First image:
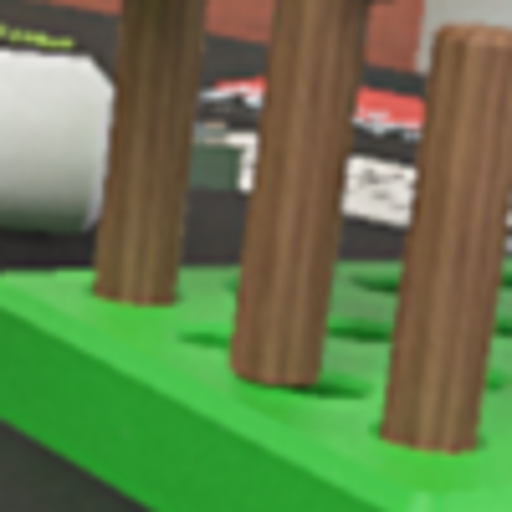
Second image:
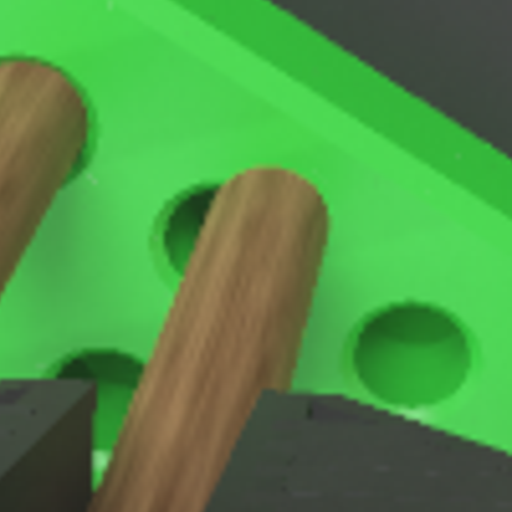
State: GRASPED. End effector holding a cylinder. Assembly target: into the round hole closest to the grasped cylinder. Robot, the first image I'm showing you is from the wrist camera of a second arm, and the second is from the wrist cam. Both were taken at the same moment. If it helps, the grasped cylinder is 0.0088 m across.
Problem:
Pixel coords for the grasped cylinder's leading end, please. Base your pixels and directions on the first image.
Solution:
[272, 378]

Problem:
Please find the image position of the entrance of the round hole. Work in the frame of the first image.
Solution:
[319, 383]

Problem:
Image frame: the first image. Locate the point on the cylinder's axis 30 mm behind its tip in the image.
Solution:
[315, 60]

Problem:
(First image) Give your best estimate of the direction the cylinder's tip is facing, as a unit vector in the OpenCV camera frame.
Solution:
[-0.12, 0.94, 0.33]

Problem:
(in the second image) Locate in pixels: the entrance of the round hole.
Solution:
[222, 248]

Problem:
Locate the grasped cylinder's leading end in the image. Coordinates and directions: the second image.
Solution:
[271, 216]

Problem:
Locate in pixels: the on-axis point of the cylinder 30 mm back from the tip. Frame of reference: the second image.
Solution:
[202, 429]

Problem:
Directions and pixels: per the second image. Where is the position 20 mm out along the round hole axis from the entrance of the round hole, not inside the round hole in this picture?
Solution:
[179, 387]

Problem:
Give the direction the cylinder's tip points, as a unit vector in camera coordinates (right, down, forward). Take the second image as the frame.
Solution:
[0.01, -0.35, 0.94]

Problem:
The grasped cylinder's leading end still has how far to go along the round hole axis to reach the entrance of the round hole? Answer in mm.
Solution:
0.2 mm

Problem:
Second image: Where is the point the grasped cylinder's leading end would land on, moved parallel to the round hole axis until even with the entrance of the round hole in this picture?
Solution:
[272, 215]

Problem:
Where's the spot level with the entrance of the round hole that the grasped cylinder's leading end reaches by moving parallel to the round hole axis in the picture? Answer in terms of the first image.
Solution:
[272, 381]

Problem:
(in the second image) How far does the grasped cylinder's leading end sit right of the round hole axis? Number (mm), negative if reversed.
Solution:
2.8

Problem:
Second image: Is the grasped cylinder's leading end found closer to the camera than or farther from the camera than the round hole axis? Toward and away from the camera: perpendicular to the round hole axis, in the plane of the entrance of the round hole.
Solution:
Closer

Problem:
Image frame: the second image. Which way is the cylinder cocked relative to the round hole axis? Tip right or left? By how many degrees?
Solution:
Right, 1 degree
